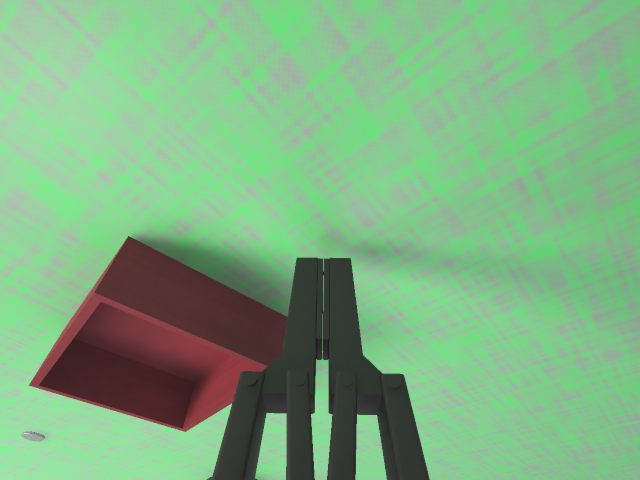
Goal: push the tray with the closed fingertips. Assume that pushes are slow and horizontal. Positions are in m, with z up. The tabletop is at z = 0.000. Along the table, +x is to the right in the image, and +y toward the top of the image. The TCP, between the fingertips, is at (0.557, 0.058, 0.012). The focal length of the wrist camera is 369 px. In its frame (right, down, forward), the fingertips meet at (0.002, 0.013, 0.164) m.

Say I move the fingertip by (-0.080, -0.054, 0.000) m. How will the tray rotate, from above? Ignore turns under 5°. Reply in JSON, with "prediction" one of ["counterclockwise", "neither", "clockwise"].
{"prediction": "neither"}

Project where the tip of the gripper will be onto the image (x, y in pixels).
(176, 336)

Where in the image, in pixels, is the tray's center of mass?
(164, 342)

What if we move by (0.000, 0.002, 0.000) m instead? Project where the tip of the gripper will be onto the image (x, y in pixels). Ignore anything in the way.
(323, 266)

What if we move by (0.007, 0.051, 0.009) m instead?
(344, 183)

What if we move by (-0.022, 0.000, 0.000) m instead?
(273, 268)
